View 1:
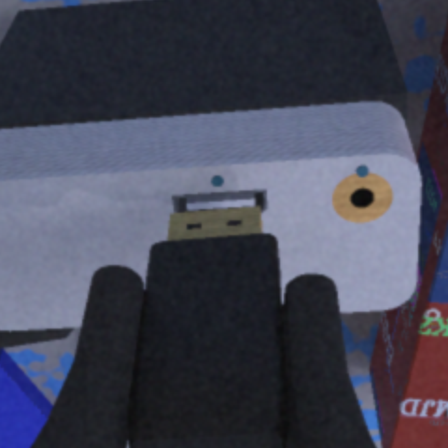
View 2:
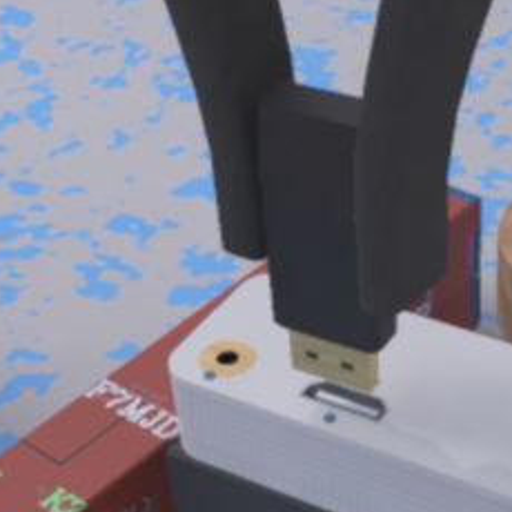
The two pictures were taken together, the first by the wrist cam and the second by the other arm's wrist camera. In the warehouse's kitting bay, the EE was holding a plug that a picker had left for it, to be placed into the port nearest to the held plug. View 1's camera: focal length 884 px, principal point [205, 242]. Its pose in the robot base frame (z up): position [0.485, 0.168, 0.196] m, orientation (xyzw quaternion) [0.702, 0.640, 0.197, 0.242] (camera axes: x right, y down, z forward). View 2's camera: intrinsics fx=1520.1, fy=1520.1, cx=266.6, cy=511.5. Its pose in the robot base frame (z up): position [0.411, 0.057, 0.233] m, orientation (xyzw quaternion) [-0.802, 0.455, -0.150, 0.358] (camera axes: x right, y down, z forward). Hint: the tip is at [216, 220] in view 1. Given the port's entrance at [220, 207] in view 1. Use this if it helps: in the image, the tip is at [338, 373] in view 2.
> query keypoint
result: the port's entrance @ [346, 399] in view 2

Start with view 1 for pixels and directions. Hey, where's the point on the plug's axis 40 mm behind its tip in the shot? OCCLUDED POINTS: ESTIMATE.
[208, 411]
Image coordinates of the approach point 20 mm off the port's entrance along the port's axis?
[217, 284]
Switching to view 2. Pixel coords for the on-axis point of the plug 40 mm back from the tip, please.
[322, 147]
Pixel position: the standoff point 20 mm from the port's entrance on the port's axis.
[340, 298]
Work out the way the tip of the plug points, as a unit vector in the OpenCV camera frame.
[0.08, 0.71, 0.70]
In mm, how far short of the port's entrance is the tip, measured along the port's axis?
7.1 mm
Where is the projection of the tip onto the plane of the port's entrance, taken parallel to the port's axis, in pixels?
[340, 408]
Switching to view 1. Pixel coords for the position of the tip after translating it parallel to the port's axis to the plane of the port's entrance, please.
[217, 195]
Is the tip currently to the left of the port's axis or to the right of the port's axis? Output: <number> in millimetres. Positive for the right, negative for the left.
-0.5
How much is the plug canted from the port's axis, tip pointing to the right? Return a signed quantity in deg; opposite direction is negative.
0
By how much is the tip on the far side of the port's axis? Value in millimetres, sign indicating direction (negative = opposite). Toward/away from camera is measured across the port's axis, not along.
-2.3
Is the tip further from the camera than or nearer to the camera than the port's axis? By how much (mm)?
Nearer, 2.3 mm
